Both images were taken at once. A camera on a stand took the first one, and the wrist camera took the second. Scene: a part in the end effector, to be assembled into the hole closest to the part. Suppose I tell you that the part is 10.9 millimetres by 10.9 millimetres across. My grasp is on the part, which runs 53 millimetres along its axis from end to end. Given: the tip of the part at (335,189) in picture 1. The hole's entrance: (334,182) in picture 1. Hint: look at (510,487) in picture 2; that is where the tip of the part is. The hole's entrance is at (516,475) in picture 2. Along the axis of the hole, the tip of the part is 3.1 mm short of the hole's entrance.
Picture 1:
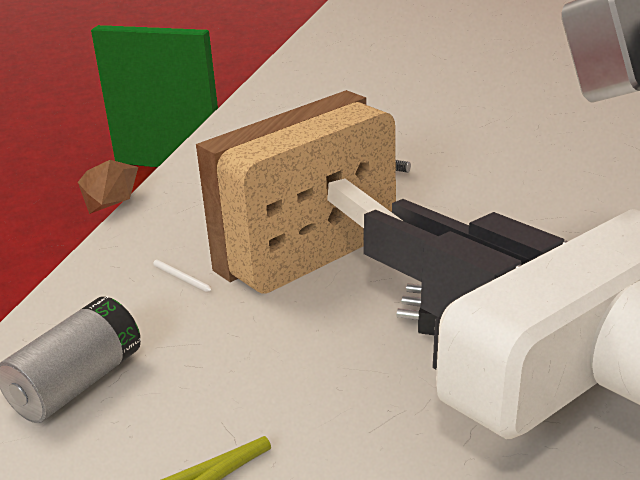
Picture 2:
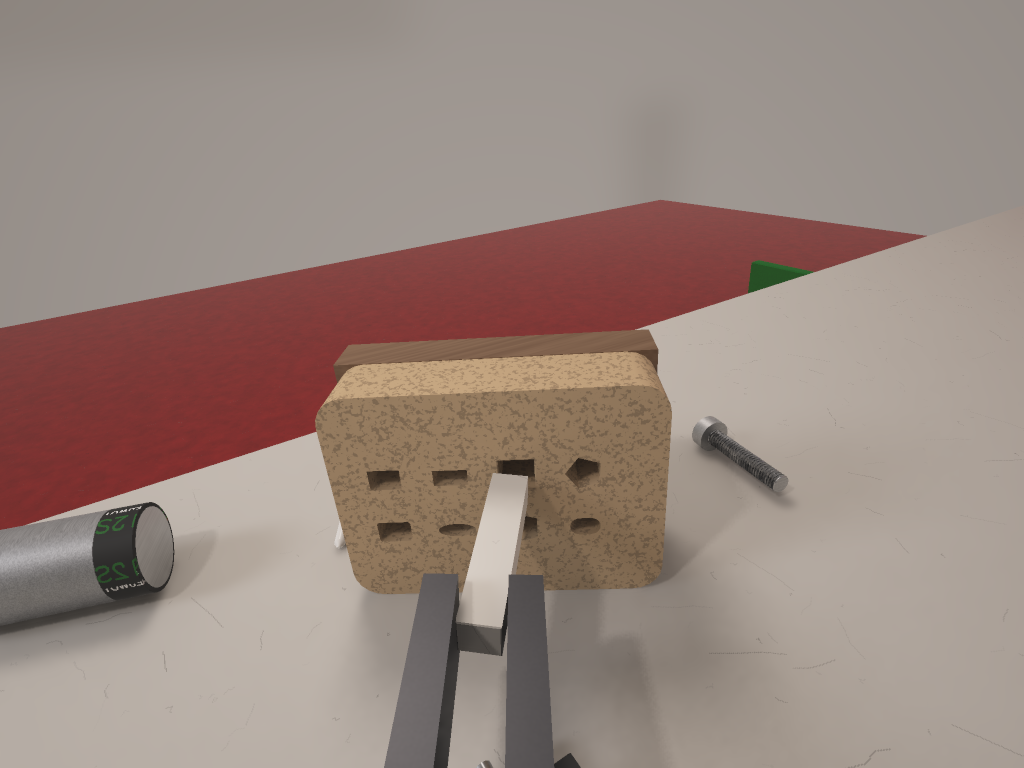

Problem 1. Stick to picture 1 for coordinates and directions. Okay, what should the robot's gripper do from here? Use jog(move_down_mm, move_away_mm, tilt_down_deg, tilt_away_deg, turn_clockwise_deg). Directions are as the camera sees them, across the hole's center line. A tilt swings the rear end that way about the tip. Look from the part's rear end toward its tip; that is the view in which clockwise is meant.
jog(-2.9, 0.3, -8, 2, -5)
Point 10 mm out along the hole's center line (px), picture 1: (346,188)
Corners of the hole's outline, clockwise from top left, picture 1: (326,176), (342,170), (342,188), (327,195)
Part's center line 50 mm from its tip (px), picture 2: (480,630)
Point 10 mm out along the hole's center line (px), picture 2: (515,495)
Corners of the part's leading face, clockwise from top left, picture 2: (493,472), (528,475), (527,501), (493,498)
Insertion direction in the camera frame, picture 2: [0.04, -0.45, 0.89]
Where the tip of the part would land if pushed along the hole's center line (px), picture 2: (510,481)
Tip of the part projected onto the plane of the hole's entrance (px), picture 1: (332,187)

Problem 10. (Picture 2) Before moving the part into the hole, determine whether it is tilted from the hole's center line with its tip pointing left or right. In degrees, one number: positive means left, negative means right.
-6
